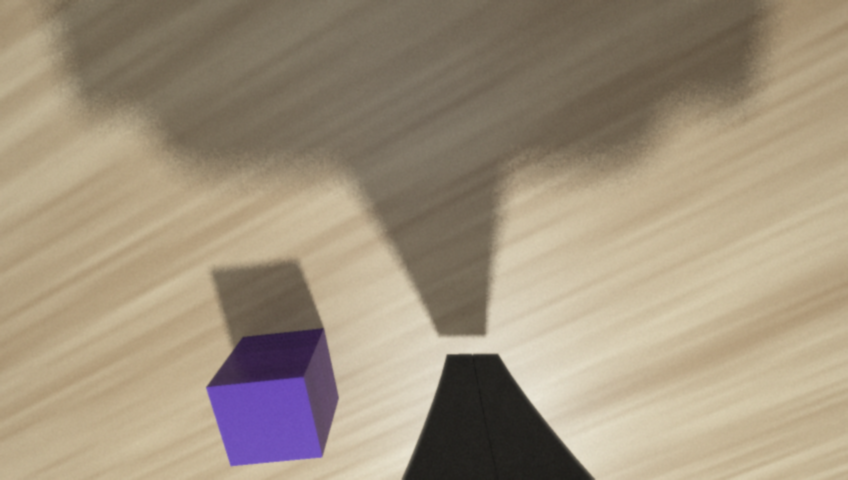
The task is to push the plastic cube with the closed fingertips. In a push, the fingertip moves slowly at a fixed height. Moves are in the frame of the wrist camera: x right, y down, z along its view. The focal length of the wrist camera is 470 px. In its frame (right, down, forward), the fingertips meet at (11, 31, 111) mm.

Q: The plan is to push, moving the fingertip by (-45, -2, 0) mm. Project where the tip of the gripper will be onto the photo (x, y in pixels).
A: (279, 361)

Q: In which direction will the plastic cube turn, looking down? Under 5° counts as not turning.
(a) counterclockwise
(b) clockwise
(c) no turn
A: a

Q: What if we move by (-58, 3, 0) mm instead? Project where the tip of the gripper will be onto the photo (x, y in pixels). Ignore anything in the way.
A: (227, 383)

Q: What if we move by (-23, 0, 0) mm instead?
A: (375, 369)
